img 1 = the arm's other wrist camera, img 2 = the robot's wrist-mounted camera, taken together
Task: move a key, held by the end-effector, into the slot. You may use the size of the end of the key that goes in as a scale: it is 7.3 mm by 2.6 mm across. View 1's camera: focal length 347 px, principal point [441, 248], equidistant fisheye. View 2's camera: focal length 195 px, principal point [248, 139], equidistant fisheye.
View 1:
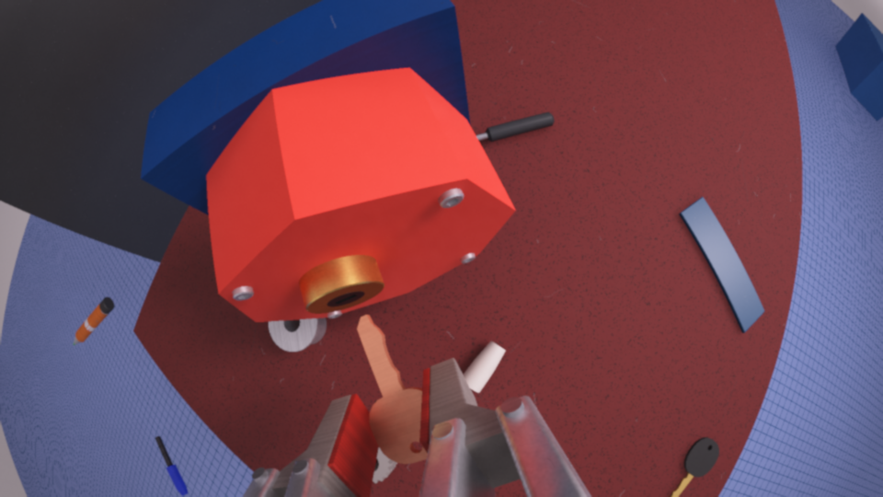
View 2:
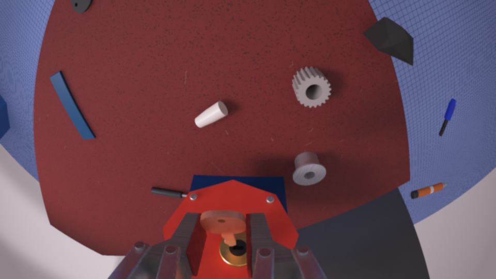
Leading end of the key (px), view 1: [365, 316]
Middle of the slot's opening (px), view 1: [345, 299]
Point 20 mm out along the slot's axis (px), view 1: [365, 356]
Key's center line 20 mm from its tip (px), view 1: [387, 374]
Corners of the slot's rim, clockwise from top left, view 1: [334, 302], [354, 294], [357, 295], [337, 303]
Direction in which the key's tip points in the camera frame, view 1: [-0.38, -0.87, 0.30]
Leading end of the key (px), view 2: [231, 244]
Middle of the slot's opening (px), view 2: [238, 247]
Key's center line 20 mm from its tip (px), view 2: [227, 234]
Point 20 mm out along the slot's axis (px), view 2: [236, 238]
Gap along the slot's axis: 7.7 mm
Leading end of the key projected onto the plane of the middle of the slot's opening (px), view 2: [232, 247]
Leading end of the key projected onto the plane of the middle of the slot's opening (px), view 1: [357, 294]
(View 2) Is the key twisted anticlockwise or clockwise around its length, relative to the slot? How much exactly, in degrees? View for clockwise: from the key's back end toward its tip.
3° anticlockwise
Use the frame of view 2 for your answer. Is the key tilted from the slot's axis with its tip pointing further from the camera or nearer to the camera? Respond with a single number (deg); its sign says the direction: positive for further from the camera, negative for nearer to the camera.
0
